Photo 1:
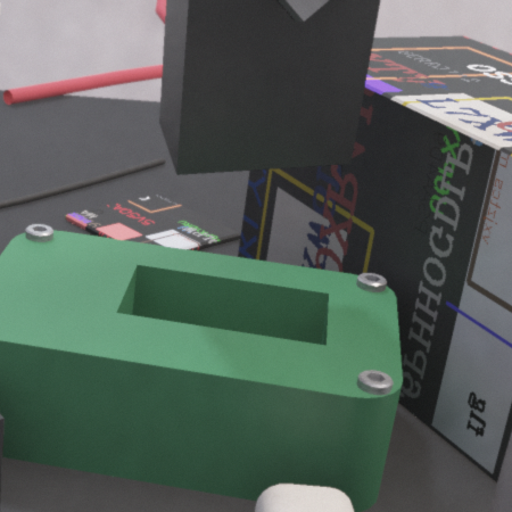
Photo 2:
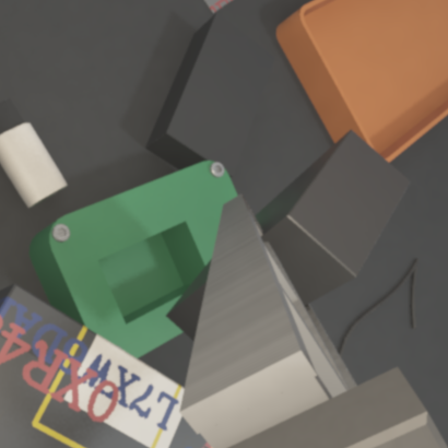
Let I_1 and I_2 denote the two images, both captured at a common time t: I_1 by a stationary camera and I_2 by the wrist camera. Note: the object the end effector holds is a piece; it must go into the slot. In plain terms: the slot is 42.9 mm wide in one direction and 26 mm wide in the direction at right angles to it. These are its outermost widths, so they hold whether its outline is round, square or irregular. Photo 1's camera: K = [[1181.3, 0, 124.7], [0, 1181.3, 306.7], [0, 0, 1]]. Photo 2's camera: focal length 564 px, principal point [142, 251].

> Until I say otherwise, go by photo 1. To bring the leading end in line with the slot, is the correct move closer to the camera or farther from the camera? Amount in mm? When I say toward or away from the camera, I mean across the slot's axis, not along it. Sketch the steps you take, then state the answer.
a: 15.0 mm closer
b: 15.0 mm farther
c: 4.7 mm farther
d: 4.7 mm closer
Photo 1: leading end at [253, 144], slot at [226, 302]
Photo 2: leading end at [216, 298], slot at [157, 270]
Let g be the gap along the axis, d the offset away from photo 1's camera, and s the offset to the right in photo 1
s ≈ 1.0 mm
In photo 1 it looks 34.2 mm out along the axis: 0.91 g + 0.42 d = 34.2
In photo 2 it looks 14.9 mm across the axis (down is positive): 0.98 d + 0.19 s = 14.9
Solving: g = 30.7 mm, d = 15.0 mm
Final answer: a
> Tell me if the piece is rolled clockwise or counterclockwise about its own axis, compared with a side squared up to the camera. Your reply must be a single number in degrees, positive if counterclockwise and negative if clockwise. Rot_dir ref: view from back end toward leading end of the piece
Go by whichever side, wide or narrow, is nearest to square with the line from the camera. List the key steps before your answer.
Across its leading end, its midline runs from [167, 149] to [336, 139]
Square to the camera, that would run from [166, 135] to [340, 153]
So it's rolled about 17° counterclockwise
Final answer: 17
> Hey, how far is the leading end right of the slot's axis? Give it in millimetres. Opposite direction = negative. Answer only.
1.0
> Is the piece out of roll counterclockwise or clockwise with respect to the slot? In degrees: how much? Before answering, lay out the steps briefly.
Across its leading end, its midline runs from [167, 149] to [336, 139]
Matched to the slot, that would run from [167, 133] to [340, 155]
So it's rolled about 20° counterclockwise
Final answer: counterclockwise, 20°
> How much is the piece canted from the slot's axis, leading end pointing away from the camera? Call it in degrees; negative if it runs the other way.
15
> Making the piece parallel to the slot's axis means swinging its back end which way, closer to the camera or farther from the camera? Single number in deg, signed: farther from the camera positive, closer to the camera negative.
15
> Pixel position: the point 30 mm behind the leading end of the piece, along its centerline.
[268, 13]
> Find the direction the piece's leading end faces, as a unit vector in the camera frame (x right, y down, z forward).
[-0.03, 0.76, 0.65]
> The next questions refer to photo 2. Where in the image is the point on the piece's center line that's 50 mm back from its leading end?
[301, 235]
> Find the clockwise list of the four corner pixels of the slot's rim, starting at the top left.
[97, 260], [185, 220], [211, 279], [126, 324]
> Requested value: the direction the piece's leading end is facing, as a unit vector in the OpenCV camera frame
[-0.34, 0.41, 0.85]
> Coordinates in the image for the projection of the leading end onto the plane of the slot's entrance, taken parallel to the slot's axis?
[171, 306]
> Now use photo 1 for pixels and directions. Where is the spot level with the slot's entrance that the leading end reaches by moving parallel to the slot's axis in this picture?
[234, 275]
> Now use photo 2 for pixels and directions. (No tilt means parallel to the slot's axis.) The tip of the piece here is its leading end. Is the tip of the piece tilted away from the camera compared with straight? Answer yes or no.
yes
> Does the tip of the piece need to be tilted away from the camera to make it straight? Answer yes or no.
no
